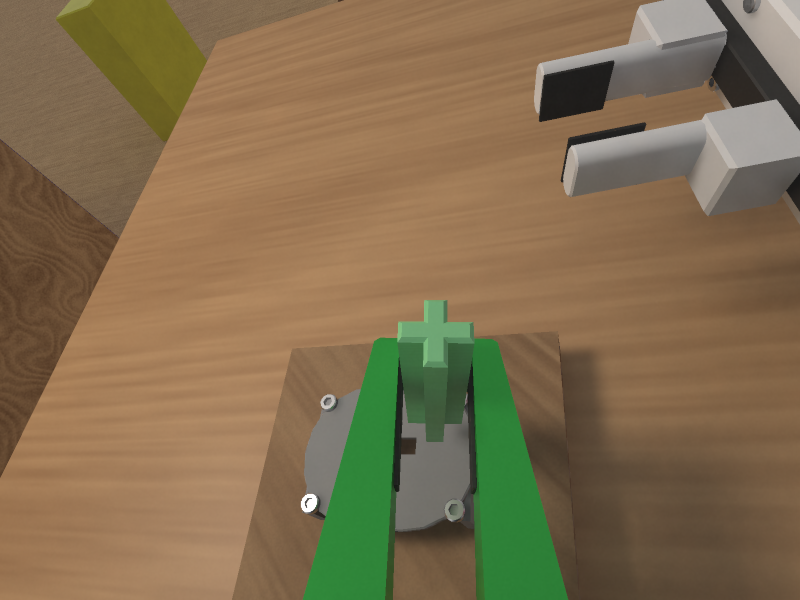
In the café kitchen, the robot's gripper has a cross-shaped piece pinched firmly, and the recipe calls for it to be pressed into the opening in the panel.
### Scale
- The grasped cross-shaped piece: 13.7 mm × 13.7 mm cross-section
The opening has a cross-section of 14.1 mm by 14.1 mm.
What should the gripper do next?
Swing the cross-shaped piece's tail end 15° left and 2° up in the image, pivoting on its tip. Twist it 3° clockwise, as seen from its tail end. Shift the cross-shaped piece 15.7 mm left and 2.6 mm down in the image. Then guide it straight in.
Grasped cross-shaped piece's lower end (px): (434, 416)
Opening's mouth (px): (392, 445)
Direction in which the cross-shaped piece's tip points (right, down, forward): [0.06, 0.52, 0.85]
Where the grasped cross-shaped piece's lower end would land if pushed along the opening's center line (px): (445, 430)
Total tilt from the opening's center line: 15°
